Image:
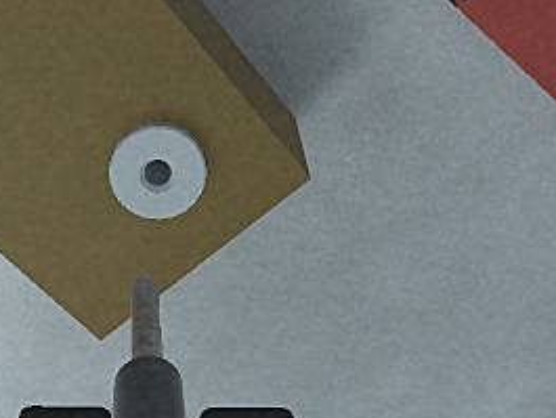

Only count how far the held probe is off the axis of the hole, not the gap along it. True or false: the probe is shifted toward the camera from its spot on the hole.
False
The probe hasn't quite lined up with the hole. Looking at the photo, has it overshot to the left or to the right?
It has overshot to the left.
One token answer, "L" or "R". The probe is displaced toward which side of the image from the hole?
L
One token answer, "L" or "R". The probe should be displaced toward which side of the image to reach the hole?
R
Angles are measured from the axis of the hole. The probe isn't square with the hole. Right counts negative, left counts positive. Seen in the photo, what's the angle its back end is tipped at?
-2°
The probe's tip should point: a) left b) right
b
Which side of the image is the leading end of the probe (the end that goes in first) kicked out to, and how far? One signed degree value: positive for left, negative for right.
2°
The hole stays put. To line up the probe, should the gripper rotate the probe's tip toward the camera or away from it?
Rotate the tip 7° toward the camera.
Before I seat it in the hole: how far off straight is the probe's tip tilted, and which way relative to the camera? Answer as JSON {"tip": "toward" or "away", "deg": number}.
{"tip": "away", "deg": 7}
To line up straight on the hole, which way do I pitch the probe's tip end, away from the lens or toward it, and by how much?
Toward the lens, 7°
